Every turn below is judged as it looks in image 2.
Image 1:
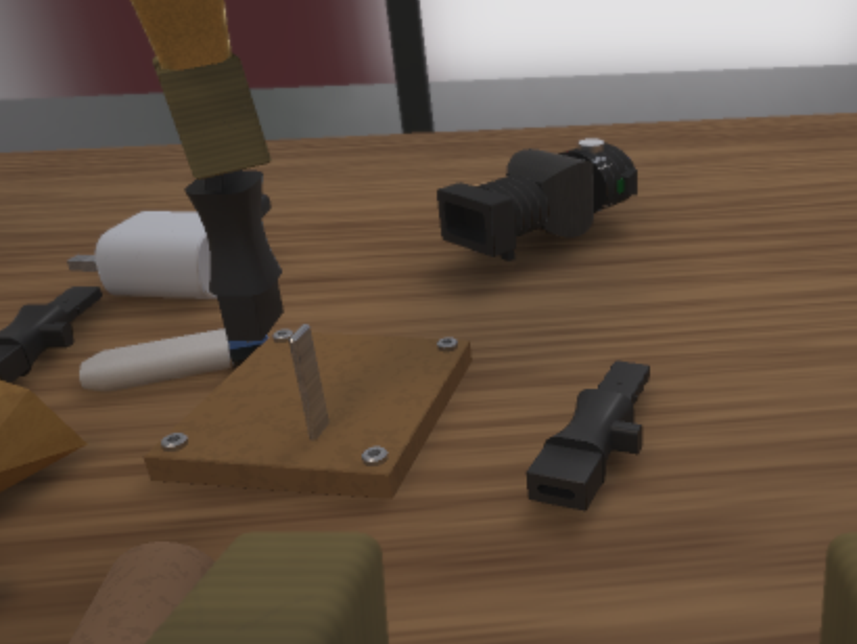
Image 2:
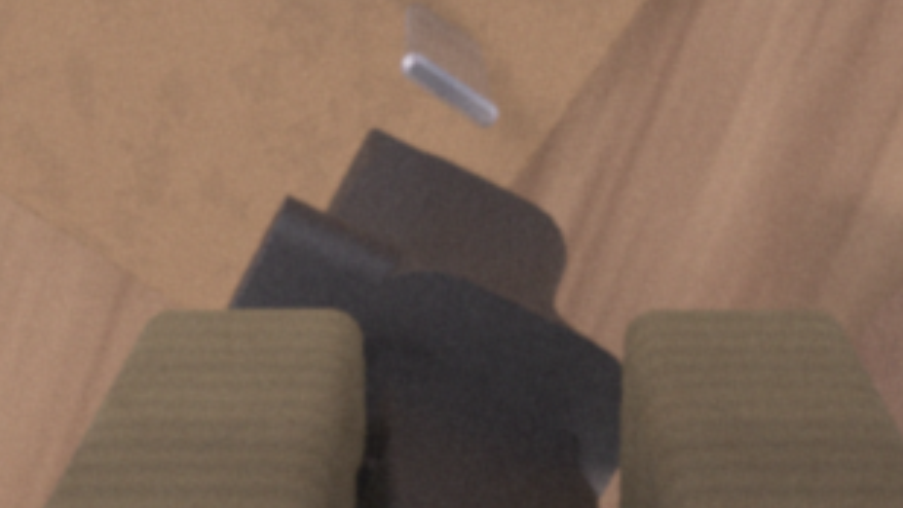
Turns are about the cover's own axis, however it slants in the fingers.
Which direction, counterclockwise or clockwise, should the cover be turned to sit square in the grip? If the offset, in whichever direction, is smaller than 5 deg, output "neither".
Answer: counterclockwise
